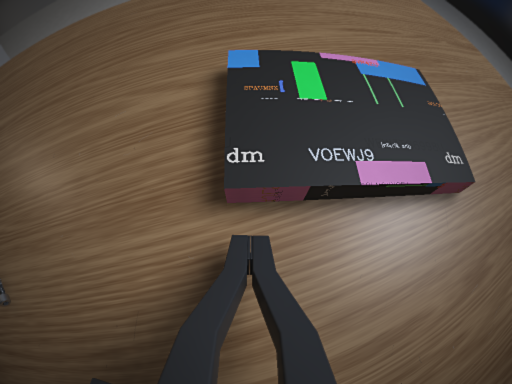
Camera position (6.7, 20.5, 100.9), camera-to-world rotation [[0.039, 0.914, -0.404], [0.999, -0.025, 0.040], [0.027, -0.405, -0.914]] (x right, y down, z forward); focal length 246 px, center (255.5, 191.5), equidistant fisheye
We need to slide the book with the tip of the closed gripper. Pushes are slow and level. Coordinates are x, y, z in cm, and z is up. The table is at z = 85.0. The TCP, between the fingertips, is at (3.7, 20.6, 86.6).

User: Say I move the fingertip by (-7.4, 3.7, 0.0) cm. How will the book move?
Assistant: It slides, and turns clockwise by about 15° (seen from above).

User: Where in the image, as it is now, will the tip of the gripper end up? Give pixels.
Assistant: (297, 139)

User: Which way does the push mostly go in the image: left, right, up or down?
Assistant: up
